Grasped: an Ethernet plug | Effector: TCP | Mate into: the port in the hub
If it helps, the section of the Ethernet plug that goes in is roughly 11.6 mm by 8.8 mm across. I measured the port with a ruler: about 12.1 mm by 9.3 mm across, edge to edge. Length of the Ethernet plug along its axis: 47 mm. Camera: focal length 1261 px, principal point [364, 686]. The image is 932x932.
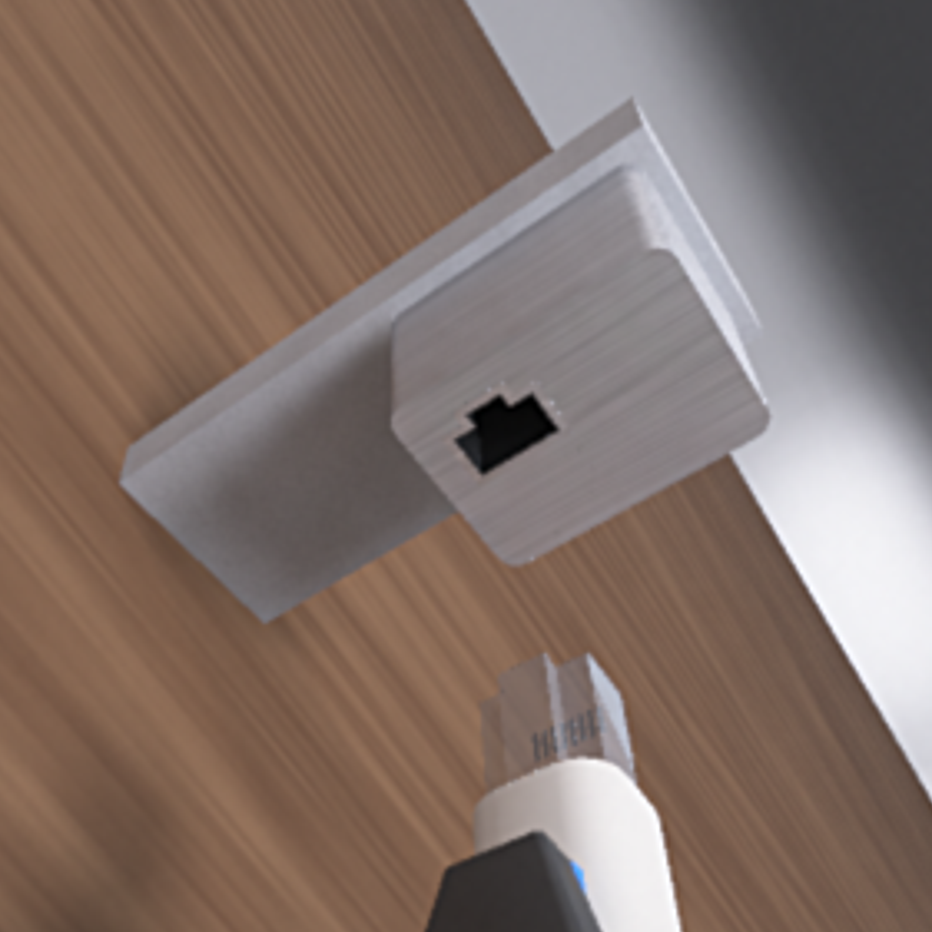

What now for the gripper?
Shift the Ethernet plug 1.0 mm to the left and 4.9 mm away from the viewer. Then push it straight in.
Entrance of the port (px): [506, 435]
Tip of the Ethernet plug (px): [549, 696]
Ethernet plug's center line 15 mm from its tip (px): [564, 817]
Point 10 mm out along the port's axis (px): [511, 479]
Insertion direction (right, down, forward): [0.01, -0.69, 0.73]

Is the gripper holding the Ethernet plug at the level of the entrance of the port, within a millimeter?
No
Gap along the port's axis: 54.0 mm
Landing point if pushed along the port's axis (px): [510, 401]
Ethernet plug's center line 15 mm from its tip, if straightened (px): [565, 816]
